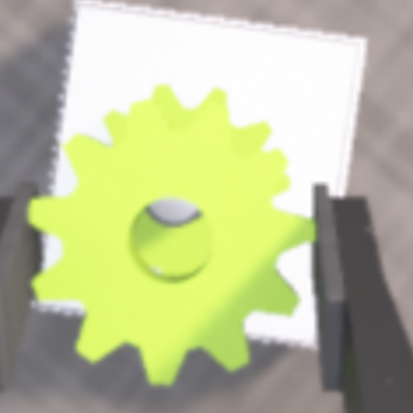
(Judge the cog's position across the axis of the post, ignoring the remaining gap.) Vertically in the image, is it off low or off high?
Low

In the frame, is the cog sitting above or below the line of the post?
Below
